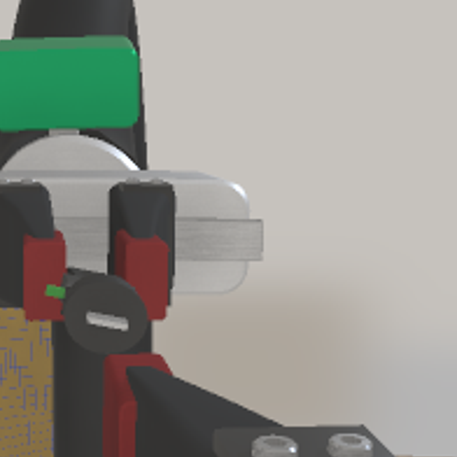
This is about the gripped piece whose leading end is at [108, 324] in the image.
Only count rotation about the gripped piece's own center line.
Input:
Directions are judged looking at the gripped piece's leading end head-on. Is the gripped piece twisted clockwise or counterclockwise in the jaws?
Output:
Clockwise

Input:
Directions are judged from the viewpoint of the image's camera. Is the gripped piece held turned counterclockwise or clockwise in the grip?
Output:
Clockwise
